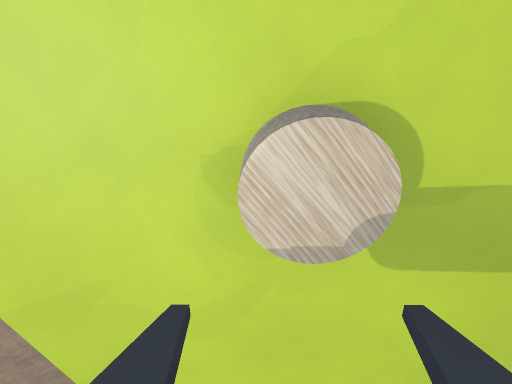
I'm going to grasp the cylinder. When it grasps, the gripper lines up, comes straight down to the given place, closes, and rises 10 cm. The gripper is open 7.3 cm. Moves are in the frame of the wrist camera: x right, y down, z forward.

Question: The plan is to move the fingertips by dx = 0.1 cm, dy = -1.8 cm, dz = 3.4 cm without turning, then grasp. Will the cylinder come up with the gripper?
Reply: No

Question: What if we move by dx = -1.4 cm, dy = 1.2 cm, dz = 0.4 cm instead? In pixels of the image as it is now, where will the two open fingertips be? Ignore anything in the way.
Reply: (153, 339) and (358, 340)
